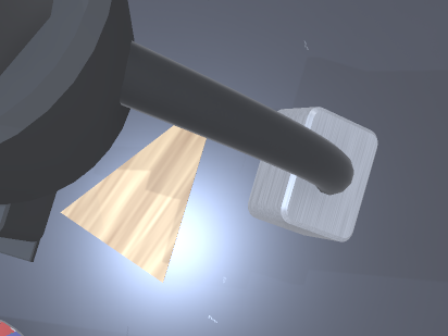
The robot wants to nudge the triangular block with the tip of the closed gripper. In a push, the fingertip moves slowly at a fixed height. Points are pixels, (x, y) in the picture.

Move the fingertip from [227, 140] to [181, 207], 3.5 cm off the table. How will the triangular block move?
It slides along with almost no turn.
